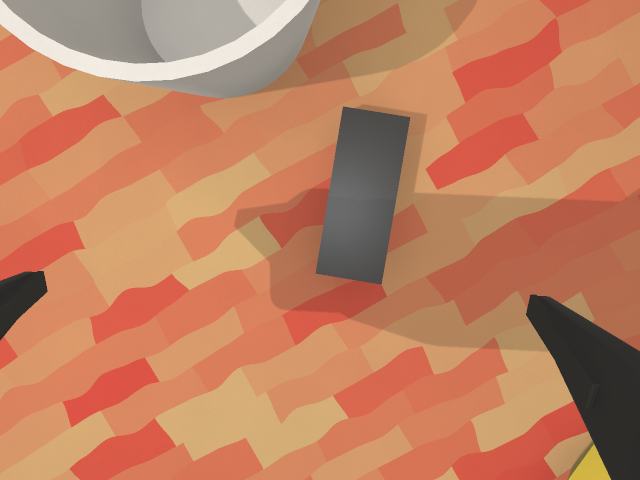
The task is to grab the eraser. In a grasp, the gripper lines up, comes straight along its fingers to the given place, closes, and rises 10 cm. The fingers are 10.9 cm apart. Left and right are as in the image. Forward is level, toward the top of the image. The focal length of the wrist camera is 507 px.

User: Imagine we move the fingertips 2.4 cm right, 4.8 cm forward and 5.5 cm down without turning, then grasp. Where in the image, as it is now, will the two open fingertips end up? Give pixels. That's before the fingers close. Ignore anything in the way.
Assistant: (209, 112) and (541, 126)

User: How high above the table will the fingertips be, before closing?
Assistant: 0.7 cm

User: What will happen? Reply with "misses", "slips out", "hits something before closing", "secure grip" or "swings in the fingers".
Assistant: secure grip

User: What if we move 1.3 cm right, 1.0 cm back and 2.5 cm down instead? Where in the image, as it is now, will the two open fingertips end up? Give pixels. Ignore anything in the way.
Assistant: (145, 305) and (539, 324)

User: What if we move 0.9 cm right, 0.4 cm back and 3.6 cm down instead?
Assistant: (142, 279) and (510, 296)

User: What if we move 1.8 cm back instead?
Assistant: (48, 357) and (525, 381)

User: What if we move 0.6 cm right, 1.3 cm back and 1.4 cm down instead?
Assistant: (101, 325) and (529, 346)

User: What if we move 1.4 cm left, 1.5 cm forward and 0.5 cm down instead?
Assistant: (1, 216) and (461, 237)
